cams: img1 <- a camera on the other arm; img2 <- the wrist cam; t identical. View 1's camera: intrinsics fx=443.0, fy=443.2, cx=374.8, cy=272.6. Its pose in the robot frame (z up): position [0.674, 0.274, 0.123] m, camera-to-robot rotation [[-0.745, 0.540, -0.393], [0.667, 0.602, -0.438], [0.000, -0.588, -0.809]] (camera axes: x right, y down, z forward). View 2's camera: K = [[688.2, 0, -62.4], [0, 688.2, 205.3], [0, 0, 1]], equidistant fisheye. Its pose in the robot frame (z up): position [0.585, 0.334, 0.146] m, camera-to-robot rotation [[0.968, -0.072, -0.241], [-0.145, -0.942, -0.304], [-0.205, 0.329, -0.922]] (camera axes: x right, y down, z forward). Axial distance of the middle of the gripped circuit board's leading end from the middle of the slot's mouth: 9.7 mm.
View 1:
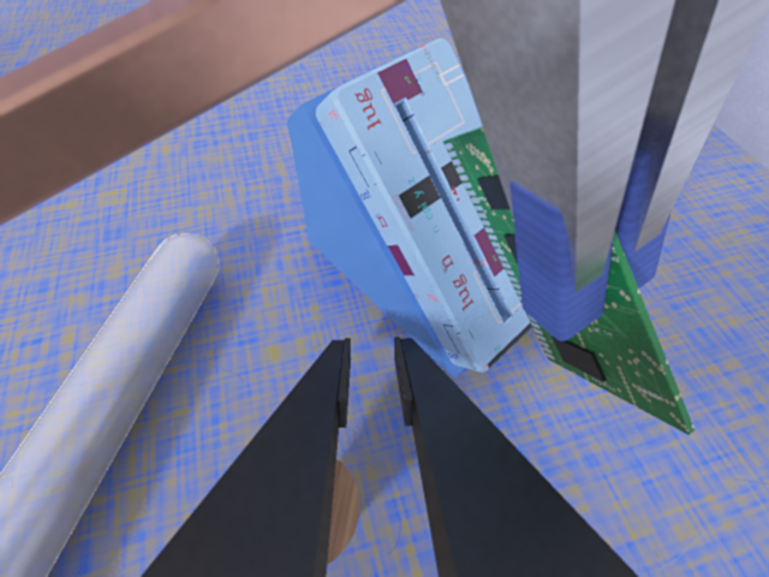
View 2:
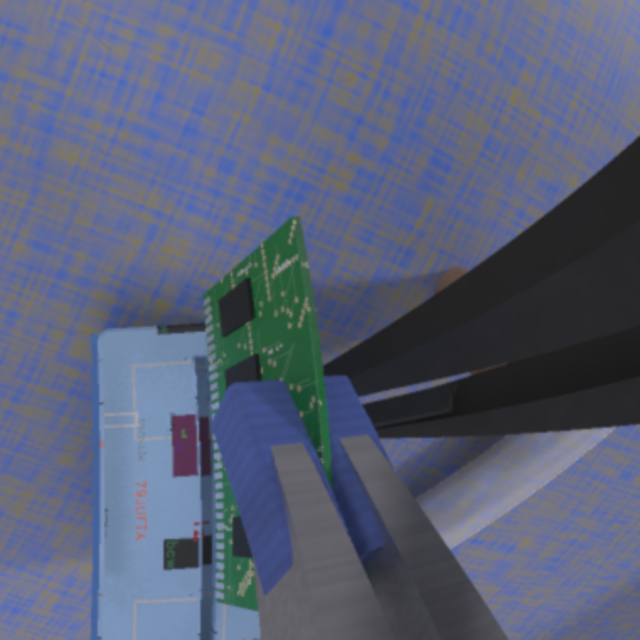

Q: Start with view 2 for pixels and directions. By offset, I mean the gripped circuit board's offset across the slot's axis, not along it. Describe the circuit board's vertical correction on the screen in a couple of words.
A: Move it down
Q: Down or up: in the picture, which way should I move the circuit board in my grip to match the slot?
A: down
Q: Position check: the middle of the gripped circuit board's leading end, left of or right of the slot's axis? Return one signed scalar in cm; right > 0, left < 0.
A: 0.12
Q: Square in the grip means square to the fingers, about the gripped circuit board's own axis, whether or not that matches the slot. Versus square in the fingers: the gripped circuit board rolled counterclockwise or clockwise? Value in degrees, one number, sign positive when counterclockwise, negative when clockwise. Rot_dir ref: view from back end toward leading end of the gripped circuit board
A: -1
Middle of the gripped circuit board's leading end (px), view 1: [501, 256]
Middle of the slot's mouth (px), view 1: [458, 218]
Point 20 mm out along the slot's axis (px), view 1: [515, 208]
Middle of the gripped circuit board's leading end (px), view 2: [216, 445]
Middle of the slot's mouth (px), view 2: [208, 503]
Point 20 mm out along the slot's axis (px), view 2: [222, 502]
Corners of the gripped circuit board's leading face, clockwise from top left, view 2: [202, 300], [209, 300], [223, 595], [215, 596]
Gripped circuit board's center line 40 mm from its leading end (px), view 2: [321, 413]
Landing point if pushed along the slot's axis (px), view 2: [210, 449]
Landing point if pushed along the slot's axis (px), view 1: [475, 258]
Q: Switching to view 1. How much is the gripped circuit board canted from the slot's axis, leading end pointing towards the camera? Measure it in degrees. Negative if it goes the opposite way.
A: -14
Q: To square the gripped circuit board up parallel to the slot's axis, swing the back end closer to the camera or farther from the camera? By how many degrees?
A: Farther, 14 degrees
